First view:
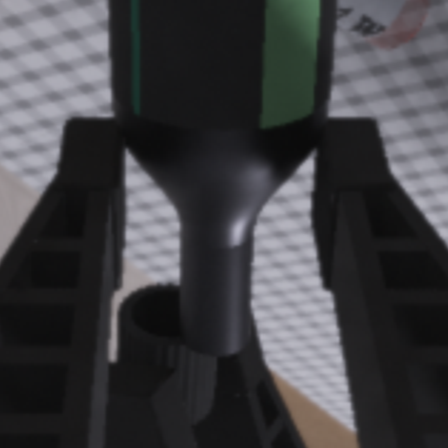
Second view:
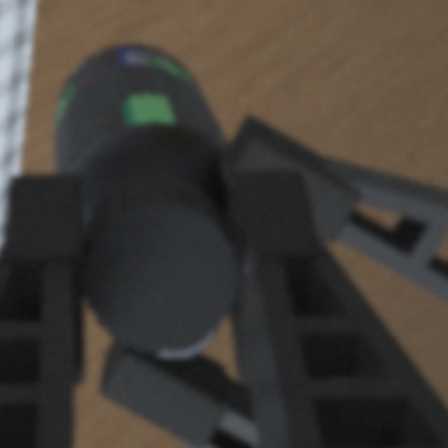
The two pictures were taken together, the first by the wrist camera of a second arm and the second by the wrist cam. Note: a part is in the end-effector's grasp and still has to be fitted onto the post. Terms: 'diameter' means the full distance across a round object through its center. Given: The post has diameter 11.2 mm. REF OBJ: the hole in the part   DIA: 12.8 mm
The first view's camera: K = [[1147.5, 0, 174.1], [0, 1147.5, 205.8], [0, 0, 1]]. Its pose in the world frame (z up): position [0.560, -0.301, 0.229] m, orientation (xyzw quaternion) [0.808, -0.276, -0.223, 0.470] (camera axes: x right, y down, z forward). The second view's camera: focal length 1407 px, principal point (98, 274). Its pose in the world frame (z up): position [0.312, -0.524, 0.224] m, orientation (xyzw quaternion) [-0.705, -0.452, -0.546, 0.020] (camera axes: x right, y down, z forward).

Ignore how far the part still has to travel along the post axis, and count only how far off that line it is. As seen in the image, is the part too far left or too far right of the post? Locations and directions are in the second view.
Too far left

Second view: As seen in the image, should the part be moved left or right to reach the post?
Right

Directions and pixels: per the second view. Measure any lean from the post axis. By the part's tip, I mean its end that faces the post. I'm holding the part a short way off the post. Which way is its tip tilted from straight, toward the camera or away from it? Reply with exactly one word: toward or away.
away

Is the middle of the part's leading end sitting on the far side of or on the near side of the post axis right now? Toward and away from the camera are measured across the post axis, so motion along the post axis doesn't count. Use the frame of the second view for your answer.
near side

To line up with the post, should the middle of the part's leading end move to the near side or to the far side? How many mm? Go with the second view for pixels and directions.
10 mm to the far side

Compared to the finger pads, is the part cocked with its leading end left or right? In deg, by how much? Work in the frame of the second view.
0 degrees
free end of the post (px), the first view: (215, 336)
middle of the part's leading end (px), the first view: (169, 313)
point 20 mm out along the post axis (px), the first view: (213, 433)
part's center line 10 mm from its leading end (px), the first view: (166, 360)
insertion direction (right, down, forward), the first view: [0.00, -0.87, -0.49]
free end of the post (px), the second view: (176, 317)
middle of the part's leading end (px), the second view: (153, 242)
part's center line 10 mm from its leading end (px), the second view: (157, 261)
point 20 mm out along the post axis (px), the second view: (190, 379)
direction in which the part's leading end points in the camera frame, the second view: [0.00, -0.25, 0.97]
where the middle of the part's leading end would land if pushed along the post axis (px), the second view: (153, 240)
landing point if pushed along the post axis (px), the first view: (169, 309)

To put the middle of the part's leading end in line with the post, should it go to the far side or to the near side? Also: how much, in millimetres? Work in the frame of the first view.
7 mm to the near side
